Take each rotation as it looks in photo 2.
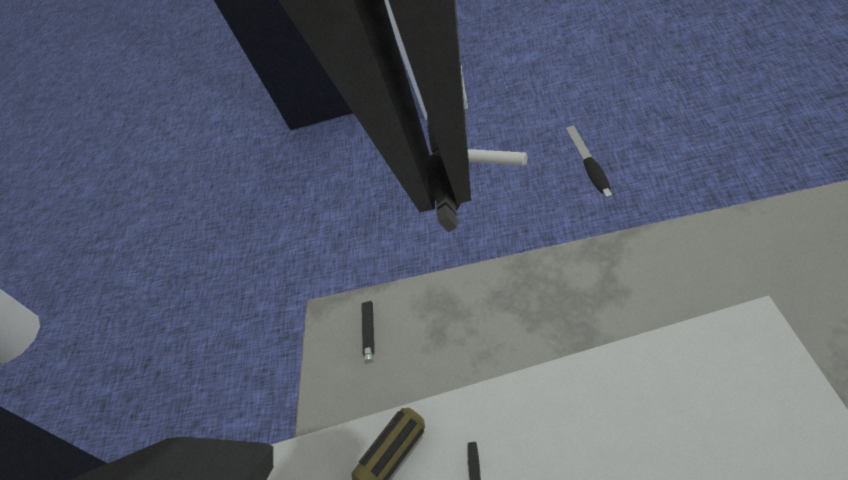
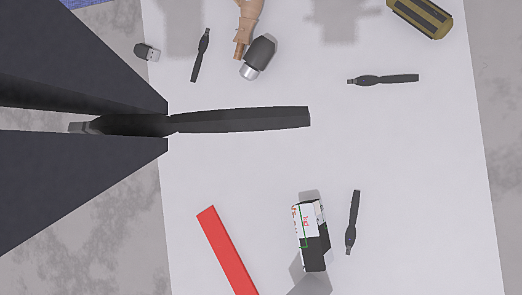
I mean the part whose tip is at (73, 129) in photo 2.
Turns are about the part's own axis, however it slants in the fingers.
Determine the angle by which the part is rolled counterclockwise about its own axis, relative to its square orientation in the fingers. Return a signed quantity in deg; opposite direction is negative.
-22
